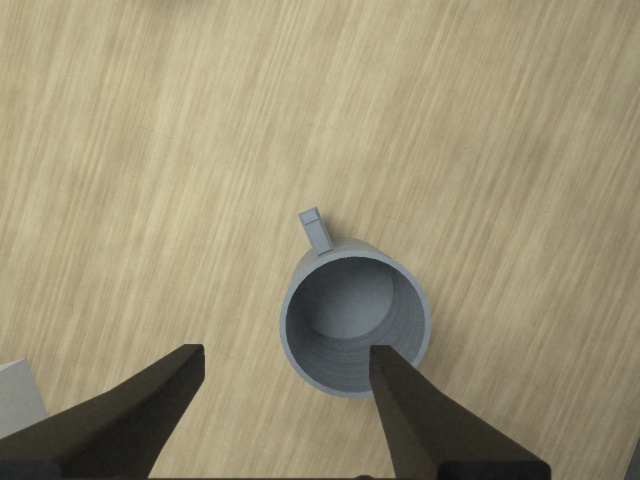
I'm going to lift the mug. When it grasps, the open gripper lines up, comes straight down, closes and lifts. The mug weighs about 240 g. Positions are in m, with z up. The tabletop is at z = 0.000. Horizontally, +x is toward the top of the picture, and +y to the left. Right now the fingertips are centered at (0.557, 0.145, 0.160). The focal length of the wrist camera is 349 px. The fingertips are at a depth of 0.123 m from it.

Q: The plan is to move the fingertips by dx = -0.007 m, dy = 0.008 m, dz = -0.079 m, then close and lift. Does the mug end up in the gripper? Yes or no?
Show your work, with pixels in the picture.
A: Open fingertips: (234, 314) and (334, 314)
Their height above the table: 0.081 m
Way in: clear.
The fingers overlap it by 0.007 m from their tips.
Width at the pads: 0.004 m
Once gripped, the pads press on it about 5° from head-on.
Weight: about 240 g
Center of mass: (344, 294), 0.038 m horizontally from the middle of where it's gripped
The pads can hold that.
Answer: Yes
